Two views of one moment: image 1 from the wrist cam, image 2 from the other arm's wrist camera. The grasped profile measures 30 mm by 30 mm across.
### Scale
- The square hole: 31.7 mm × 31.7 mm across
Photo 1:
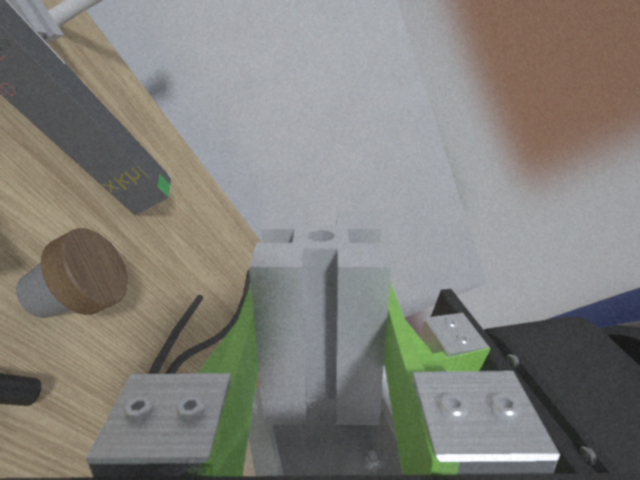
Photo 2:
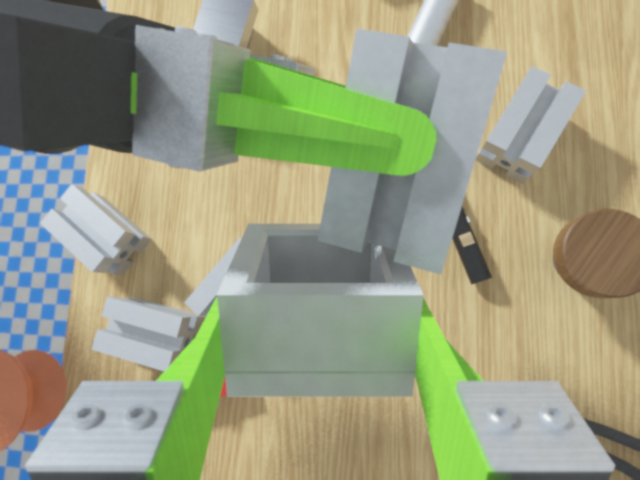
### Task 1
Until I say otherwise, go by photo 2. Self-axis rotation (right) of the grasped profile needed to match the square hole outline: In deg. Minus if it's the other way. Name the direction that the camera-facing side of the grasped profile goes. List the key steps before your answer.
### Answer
Across its tip, its midline runs from (334, 225) to (443, 254)
Matched to the square hole, that would run from (331, 230) to (441, 248)
So it's rolled about 18° left
=> 18
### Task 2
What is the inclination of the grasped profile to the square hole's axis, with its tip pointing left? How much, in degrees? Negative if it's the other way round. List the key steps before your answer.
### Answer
Tip at (387, 239)
30 mm back along its center line: (415, 125)
If it were straight, that would be at (394, 123)
The difference has a component of 21.3 px right
At about 4.19 px/mm, that's 21.3 / 4.19 = 5.1 mm
Its back end leans asin(5.1 / 30) = 10° that way, so its tip points left
=> 10
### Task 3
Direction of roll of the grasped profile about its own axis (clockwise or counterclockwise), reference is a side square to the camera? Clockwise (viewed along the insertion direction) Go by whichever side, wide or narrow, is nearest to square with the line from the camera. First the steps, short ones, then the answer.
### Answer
Across its tip, its midline runs from (334, 225) to (443, 254)
Square to the camera, that would run from (332, 226) to (443, 253)
So it's rolled about 5° clockwise
=> Clockwise
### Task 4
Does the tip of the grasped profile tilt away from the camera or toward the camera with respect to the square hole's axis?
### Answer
Toward
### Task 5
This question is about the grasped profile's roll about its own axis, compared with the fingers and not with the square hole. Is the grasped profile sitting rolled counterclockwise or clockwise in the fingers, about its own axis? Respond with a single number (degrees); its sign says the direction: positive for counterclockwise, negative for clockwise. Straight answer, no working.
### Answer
-1
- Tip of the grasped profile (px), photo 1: (322, 382)
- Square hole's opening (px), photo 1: (340, 447)
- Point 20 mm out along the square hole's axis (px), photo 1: (349, 401)
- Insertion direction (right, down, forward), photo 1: [-0.08, 0.81, 0.58]
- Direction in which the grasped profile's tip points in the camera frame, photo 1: [0.01, 0.90, 0.45]
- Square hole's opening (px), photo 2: (319, 252)
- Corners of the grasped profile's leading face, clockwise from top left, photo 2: (317, 240), (347, 213), (445, 238), (441, 274)
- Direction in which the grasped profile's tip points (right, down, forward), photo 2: [-0.17, 0.93, 0.34]
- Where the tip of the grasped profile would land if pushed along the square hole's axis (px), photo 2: (386, 252)
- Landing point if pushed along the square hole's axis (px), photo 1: (320, 390)
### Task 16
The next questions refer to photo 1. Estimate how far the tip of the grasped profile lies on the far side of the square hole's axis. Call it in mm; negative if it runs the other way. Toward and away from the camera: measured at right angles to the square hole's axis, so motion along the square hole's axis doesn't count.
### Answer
16.1
